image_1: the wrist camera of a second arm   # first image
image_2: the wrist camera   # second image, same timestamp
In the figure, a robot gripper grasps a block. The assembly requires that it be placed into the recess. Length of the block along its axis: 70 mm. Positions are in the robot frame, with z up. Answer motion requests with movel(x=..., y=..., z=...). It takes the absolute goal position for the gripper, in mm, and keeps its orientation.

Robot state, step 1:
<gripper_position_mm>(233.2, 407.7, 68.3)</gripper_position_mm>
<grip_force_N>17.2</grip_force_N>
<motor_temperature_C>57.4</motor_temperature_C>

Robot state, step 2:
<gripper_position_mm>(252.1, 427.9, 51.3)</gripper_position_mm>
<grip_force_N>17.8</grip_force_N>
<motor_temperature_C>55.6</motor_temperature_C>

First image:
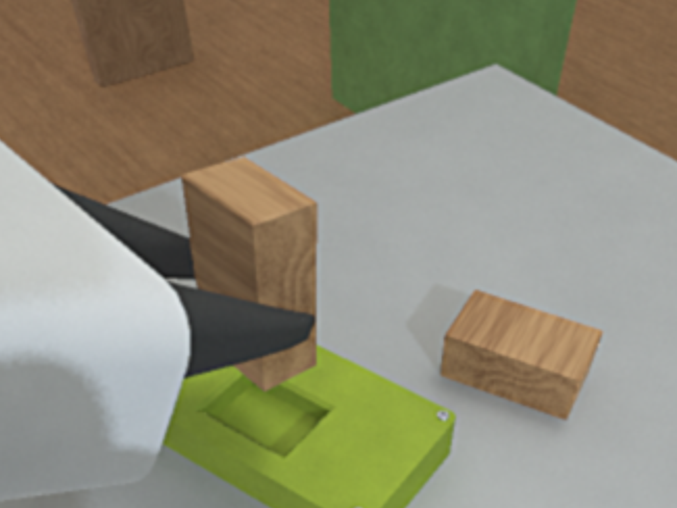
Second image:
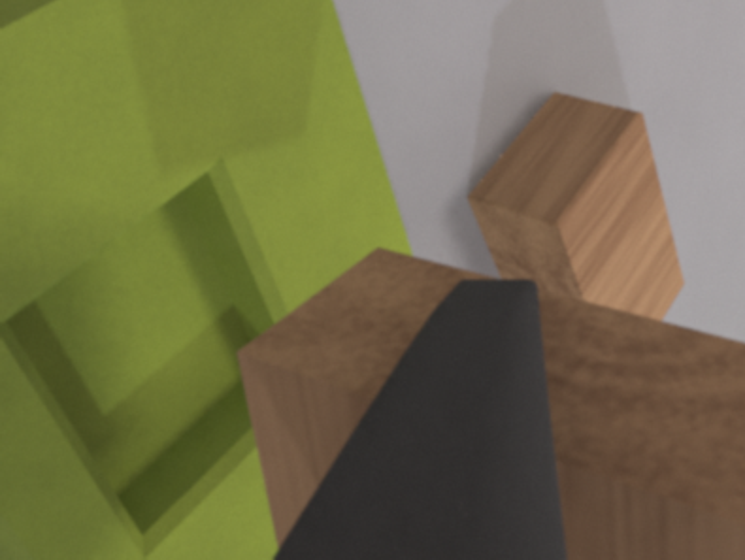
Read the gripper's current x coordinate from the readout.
252.1 mm
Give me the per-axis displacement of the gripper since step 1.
(18.9, 20.2, -17.0)
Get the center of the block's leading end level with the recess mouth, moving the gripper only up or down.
movel(x=252.1, y=427.9, z=22.0)
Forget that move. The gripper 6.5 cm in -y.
movel(x=252.1, y=362.9, z=51.3)
